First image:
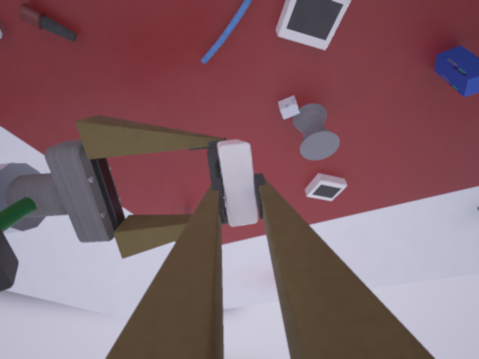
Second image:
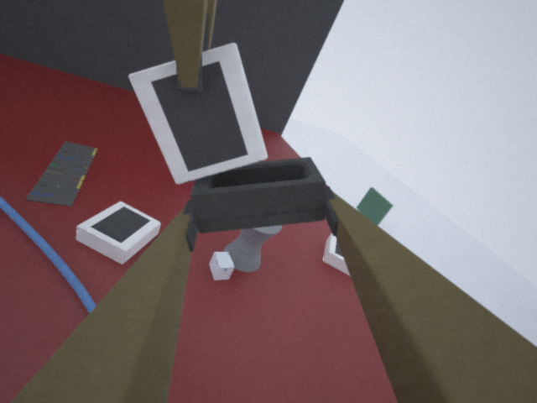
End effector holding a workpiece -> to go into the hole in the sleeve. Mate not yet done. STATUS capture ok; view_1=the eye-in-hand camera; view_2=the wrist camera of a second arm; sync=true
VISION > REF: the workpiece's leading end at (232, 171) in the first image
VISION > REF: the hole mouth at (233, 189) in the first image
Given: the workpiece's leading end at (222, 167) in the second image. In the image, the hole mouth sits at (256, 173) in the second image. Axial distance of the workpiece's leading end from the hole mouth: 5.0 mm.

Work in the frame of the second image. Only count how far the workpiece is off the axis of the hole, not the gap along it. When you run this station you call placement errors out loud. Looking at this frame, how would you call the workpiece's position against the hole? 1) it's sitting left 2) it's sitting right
1
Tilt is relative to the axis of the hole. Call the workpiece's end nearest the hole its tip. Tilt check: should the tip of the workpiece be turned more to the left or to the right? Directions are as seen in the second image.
left
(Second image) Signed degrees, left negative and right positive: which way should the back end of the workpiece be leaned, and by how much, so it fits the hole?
+10°
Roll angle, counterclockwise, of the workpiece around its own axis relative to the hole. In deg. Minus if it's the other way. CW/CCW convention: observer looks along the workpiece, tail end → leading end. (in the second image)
1
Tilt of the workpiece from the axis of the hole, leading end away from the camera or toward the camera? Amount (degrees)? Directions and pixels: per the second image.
Toward, 5°
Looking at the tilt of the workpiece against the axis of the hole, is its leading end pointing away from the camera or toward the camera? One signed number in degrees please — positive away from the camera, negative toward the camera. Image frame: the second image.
-5
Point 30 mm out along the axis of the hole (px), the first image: (234, 206)
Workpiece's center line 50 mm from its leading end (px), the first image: (239, 185)
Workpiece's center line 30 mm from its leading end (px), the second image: (202, 109)
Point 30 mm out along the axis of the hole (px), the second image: (251, 116)
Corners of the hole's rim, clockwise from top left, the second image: (209, 170), (302, 161), (310, 177), (204, 187)
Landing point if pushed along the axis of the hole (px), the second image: (224, 176)
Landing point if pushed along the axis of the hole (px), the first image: (232, 169)
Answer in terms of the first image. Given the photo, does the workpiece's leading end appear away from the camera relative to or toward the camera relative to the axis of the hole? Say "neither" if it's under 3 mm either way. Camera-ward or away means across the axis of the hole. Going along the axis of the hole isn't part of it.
Toward
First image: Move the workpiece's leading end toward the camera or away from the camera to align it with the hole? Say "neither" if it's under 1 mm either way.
Away
